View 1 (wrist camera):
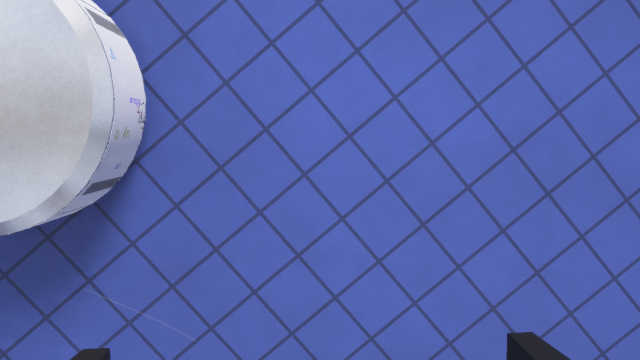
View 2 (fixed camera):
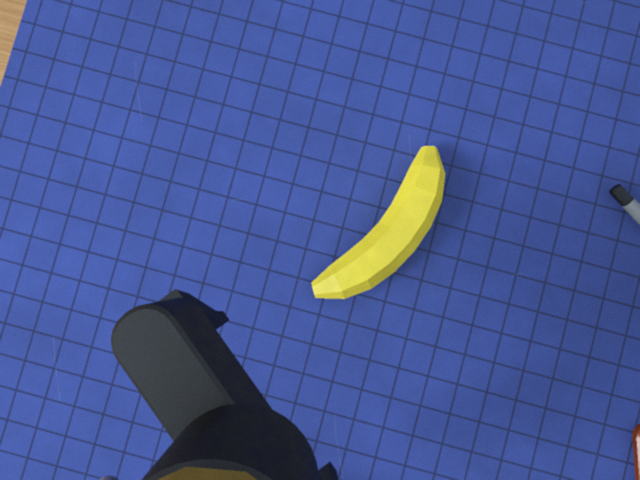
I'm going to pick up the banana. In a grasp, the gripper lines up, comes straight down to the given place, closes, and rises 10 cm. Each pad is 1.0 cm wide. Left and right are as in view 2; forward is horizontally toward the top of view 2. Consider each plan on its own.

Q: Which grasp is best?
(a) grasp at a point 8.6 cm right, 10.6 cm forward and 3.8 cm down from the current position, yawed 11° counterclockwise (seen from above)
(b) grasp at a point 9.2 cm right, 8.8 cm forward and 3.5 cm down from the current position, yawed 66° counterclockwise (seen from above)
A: (a)
